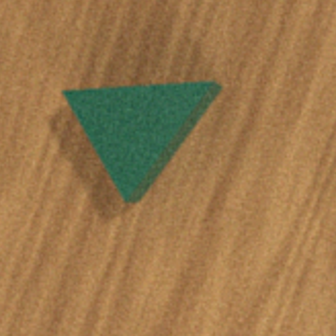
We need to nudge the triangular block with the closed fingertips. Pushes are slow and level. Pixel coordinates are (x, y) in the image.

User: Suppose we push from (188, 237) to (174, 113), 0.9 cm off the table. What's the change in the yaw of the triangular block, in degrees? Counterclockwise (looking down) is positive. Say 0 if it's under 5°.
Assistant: 33

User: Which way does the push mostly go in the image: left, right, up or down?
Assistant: up
